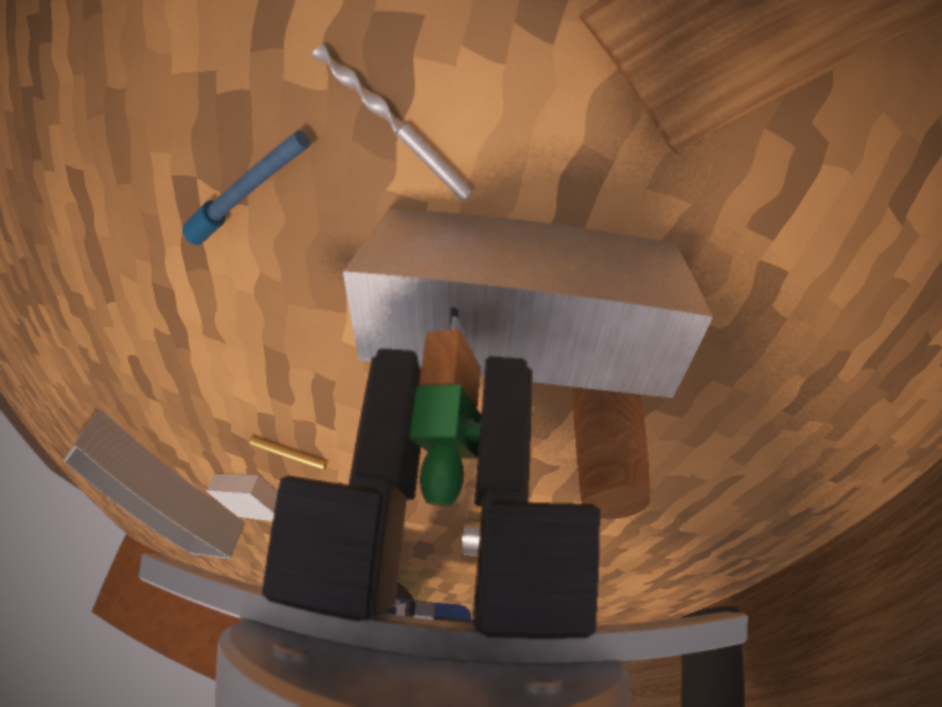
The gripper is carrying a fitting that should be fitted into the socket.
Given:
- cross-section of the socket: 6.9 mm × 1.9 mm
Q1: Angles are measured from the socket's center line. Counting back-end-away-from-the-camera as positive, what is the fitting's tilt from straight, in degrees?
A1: 18.0 degrees
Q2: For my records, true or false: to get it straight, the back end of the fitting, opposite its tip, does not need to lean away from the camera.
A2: True
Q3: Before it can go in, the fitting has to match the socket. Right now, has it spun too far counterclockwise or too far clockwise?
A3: counterclockwise
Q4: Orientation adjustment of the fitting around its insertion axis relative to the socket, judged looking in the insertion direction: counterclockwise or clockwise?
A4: clockwise
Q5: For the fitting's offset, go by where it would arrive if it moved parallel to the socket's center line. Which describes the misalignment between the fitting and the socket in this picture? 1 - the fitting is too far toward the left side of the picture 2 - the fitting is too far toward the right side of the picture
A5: 2
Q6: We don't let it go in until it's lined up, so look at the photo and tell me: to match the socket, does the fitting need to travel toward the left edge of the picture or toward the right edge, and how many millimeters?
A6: Toward the left edge, 1.2 mm
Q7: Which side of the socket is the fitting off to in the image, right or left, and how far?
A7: Right, 1.2 mm
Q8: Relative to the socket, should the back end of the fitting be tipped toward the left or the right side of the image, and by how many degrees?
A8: Toward the left side, 6.6 degrees
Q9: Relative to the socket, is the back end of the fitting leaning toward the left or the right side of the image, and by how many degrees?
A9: Toward the right side, 6.6 degrees
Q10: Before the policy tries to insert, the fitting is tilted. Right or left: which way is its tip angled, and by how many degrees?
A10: Left, 6.6 degrees
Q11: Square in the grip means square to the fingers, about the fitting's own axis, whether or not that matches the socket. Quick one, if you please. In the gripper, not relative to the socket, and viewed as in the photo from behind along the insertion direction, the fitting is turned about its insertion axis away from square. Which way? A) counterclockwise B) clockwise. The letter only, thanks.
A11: A
